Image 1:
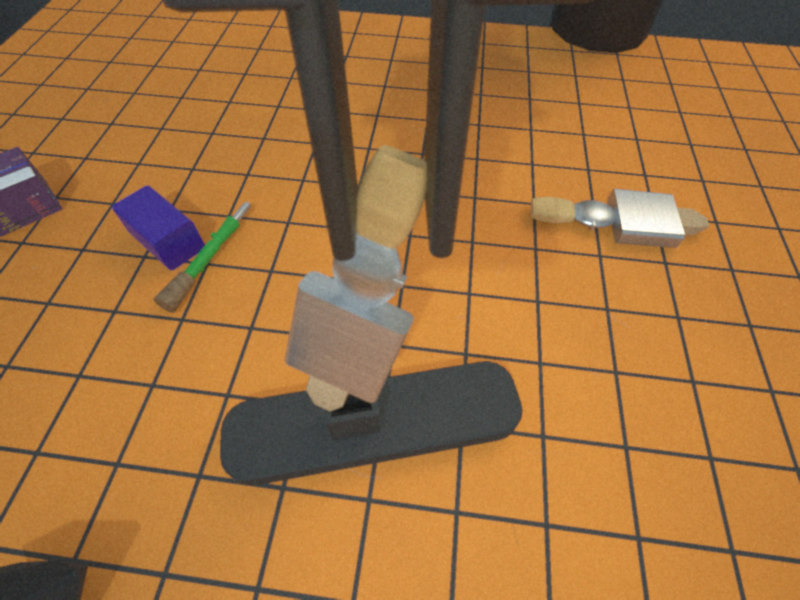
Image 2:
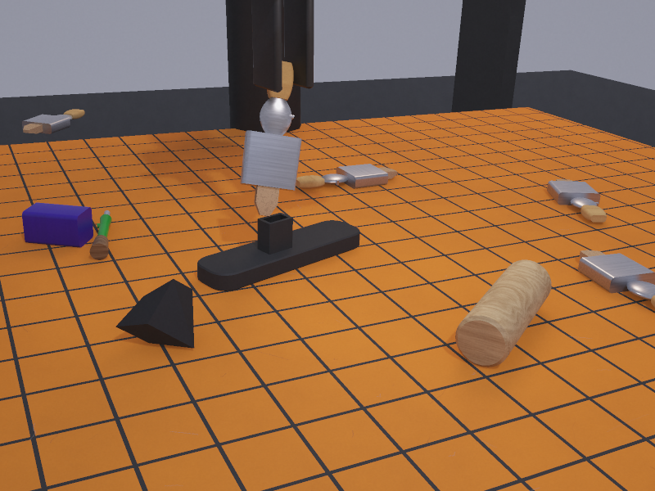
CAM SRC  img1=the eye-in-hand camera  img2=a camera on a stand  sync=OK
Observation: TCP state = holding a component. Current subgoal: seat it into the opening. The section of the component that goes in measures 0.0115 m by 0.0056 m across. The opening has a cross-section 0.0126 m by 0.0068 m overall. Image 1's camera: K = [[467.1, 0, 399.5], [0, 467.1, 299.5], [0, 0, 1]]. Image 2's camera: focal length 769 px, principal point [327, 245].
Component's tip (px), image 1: [323, 404]
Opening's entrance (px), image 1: [350, 403]
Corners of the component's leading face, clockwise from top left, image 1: [318, 398], [333, 405], [329, 411], [314, 404]
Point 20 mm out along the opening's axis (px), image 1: [345, 376]
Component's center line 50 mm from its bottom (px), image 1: [364, 277]
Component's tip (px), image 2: [264, 215]
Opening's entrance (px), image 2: [275, 218]
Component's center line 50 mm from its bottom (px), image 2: [275, 120]
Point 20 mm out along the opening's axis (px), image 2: [275, 182]
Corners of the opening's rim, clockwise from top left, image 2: [262, 219], [280, 214], [288, 217], [270, 222]
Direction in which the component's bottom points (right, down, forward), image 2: [-0.11, 0.99, -0.02]
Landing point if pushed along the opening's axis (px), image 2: [264, 221]
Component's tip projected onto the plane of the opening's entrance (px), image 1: [325, 408]
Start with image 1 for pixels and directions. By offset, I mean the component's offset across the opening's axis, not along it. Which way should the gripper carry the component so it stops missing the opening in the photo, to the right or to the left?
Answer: It should carry it to the right.
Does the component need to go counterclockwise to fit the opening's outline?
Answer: Yes
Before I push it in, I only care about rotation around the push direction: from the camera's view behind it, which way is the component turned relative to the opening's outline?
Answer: Clockwise
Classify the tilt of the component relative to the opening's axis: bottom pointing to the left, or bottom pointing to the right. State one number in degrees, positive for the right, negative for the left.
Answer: -21
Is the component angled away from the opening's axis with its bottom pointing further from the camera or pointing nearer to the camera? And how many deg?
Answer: Nearer, 11 degrees
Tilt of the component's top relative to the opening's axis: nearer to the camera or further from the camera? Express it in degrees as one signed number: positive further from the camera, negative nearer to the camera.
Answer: +11
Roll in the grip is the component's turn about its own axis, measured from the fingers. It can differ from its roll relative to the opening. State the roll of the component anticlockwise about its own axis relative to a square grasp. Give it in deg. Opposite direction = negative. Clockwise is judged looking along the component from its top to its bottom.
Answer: -19
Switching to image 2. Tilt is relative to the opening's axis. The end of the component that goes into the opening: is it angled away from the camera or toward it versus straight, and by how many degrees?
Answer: Toward the camera, 23°
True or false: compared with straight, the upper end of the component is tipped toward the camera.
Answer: False
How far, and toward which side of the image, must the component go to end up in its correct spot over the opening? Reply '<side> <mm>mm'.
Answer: right 5.8mm
